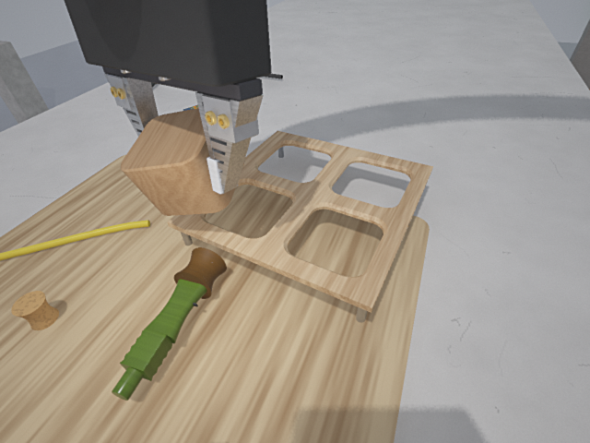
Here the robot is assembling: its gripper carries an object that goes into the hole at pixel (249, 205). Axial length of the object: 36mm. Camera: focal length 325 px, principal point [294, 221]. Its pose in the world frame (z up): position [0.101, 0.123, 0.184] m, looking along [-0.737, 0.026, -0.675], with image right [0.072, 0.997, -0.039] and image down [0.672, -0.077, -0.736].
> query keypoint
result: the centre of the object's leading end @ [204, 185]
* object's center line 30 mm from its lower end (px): [176, 145]
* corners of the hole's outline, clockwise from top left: [197, 216], [241, 177], [298, 195], [259, 240]
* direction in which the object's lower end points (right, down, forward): [0.27, 0.61, 0.75]
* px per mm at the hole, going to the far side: 1.0
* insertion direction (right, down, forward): [0.04, 0.74, 0.68]
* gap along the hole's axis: 21.3 mm
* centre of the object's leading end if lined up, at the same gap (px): [244, 177]
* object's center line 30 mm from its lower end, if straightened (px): [190, 138]
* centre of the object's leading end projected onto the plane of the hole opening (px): [211, 212]

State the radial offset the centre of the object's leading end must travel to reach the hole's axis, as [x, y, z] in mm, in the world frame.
[-4.4, 23.4, 0.0]

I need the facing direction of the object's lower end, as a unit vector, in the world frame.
[-0.12, 0.25, -0.96]

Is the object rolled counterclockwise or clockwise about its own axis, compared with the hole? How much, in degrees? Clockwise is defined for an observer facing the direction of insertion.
counterclockwise, 18 degrees

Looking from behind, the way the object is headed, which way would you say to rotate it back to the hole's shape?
Clockwise.

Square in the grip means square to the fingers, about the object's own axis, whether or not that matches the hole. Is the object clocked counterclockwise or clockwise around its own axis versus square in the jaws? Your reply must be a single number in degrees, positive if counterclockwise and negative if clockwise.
+29

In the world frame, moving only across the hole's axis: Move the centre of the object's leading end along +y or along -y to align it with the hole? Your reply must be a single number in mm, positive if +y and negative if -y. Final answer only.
+23.4

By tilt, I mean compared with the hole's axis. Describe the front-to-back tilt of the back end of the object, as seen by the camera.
Leaning toward the camera
